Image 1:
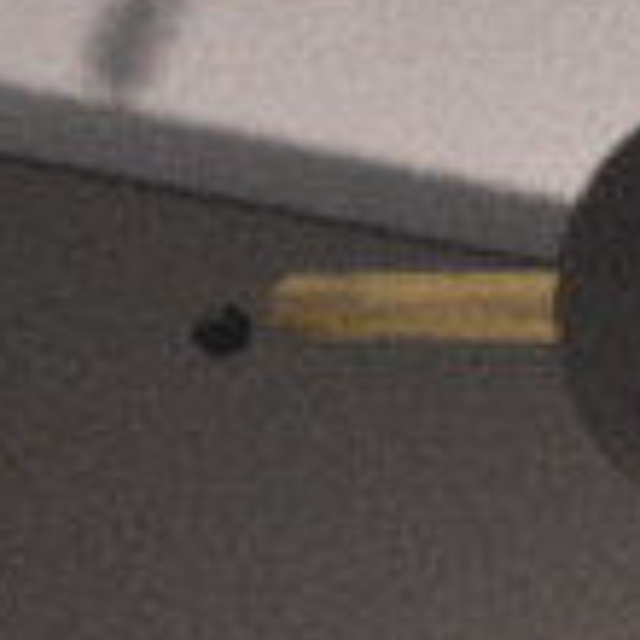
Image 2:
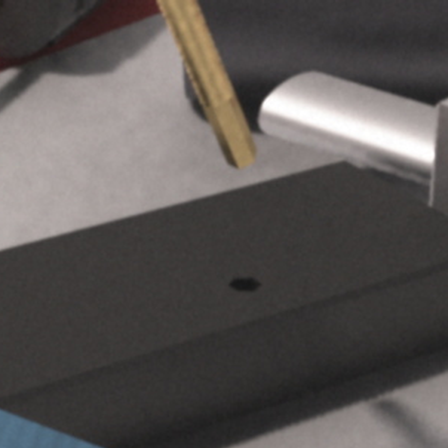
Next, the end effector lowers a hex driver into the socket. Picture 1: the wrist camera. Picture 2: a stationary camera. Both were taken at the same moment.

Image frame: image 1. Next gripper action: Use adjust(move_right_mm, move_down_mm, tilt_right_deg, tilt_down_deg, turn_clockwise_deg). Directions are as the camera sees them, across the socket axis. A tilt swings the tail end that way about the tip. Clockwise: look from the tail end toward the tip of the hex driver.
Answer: adjust(-3.0, 2.0, -28, 1, 11)
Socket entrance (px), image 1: (222, 330)
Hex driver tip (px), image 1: (291, 306)
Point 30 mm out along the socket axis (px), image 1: (255, 349)
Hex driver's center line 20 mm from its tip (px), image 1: (493, 306)
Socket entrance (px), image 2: (245, 284)
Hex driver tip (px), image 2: (243, 158)
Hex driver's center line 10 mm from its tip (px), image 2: (216, 94)
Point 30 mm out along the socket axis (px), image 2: (249, 40)
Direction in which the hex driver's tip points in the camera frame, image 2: [0.26, 0.59, 0.77]
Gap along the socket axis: 17.5 mm
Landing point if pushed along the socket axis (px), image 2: (240, 297)
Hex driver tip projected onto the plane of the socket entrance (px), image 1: (270, 299)
